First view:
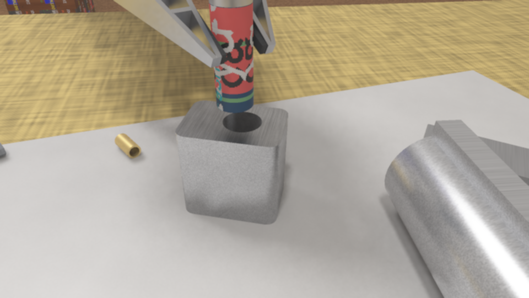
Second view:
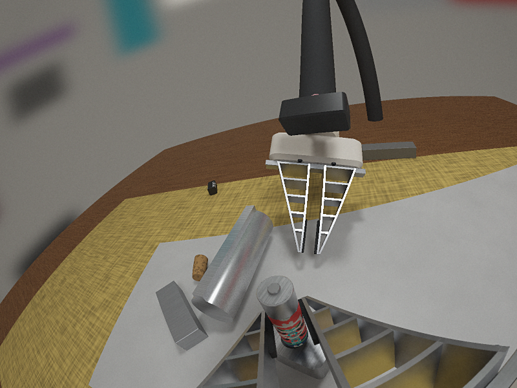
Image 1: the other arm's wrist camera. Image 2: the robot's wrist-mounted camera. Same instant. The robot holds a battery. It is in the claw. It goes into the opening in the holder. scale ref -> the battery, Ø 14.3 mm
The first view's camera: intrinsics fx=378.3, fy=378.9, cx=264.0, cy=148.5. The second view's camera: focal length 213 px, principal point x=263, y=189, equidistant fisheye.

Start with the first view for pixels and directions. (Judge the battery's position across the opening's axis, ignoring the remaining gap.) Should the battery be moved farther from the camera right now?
No
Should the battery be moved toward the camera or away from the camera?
toward the camera
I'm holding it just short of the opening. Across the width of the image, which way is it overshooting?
To the left.
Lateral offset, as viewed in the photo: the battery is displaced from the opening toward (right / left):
Left
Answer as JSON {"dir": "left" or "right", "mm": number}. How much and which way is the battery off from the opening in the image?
{"dir": "left", "mm": 2.6}
